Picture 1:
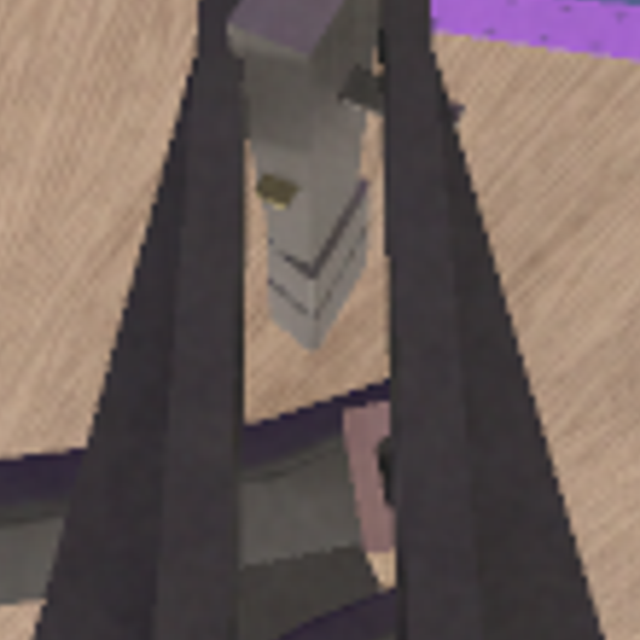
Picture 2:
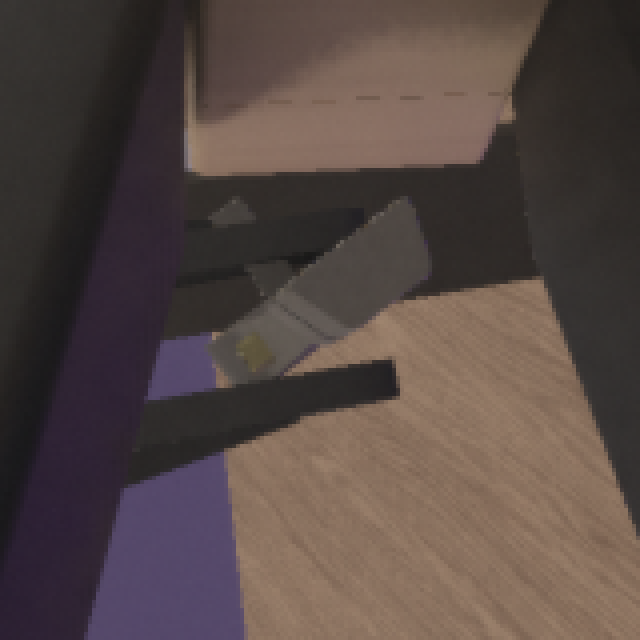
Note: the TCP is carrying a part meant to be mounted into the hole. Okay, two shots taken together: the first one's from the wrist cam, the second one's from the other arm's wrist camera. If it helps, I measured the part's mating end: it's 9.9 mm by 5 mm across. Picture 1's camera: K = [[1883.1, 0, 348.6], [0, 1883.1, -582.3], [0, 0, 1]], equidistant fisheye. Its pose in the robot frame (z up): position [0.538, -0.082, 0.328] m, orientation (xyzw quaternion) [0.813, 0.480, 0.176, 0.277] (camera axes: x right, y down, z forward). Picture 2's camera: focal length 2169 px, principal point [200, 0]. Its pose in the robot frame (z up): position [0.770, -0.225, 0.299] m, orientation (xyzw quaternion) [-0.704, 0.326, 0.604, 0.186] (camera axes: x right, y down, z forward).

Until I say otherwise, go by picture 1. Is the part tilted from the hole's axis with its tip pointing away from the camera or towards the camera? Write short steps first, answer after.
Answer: Tip at [314, 297]
30 mm back along its center line: [313, 80]
If it were straight, that would be at [234, 72]
The difference has a component of 27.5 px towards the camera
At about 11.24 px/mm, that's 27.5 / 11.24 = 2.4 mm
Its rear end leans asin(2.4 / 30) = 5° that way, so its tip points away from the camera
Answer: away

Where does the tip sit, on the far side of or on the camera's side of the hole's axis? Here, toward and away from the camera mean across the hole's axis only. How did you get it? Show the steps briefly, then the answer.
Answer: Picture 1: tip at [314, 297], hole at [410, 470]
Picture 2: tip at [370, 270], hole at [332, 76]
Let g be the gap along the axis, d the offset away from picture 1's camera, and s the offset to the right in picture 1
s ≈ -2.6 mm
In picture 1 it looks 15.8 mm out along the axis: 0.46 g + 0.89 d + 0.01 s = 15.8
In picture 2 it looks 4.8 mm across the axis (right is positive): 0.99 d - 0.13 s = 4.8
Solving: g = 25.7 mm, d = 4.5 mm
Answer: far side

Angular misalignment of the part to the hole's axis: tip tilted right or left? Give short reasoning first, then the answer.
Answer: Tip at [314, 297]
30 mm back along its center line: [313, 80]
If it were straight, that would be at [234, 72]
The difference has a component of 72.5 px right
At about 14.82 px/mm, that's 72.5 / 14.82 = 4.9 mm
Its rear end leans asin(4.9 / 30) = 9° that way, so its tip points left
Answer: left

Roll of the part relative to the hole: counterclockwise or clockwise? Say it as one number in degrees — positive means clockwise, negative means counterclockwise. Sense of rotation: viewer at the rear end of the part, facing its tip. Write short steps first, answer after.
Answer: Across its tip, its midline runs from [287, 286] to [342, 308]
Matched to the hole, that would run from [284, 300] to [344, 293]
So it's rolled about 34° clockwise
Answer: 34

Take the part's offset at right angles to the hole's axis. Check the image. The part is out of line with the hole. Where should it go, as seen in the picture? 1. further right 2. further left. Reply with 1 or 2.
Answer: 1
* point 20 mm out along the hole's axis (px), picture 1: [374, 365]
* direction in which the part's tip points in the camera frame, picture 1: [-0.01, 0.83, 0.56]
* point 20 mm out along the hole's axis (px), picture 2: [307, 196]
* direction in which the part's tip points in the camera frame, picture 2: [0.09, -0.23, -0.97]
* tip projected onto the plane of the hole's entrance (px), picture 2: [415, 130]
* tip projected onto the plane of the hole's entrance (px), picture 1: [367, 439]

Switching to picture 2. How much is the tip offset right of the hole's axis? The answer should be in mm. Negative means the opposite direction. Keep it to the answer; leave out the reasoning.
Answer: 4.9
